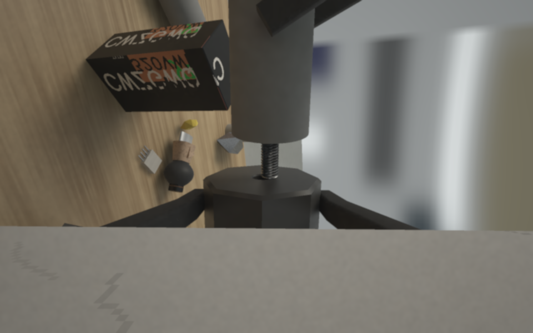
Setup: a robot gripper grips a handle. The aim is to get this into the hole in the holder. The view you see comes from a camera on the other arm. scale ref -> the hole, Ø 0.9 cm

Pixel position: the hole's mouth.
(262, 176)

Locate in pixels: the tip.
(269, 175)

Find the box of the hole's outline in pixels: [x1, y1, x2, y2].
[252, 174, 272, 179]

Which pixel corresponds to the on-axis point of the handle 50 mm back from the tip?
(270, 56)

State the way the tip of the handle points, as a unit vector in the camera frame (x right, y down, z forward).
[-0.01, 0.92, 0.39]

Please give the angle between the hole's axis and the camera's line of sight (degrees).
75°

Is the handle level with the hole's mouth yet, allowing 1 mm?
Yes

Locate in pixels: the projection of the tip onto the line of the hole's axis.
(262, 175)

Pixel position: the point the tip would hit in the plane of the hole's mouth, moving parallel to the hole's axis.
(269, 177)

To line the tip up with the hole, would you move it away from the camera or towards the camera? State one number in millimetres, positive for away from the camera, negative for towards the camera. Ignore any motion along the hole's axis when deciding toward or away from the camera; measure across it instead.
0.7

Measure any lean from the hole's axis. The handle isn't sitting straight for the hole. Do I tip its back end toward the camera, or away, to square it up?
Away

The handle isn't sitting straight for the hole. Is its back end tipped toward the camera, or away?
Toward

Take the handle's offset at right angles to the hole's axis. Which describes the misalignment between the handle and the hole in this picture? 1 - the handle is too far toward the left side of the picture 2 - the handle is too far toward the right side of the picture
2
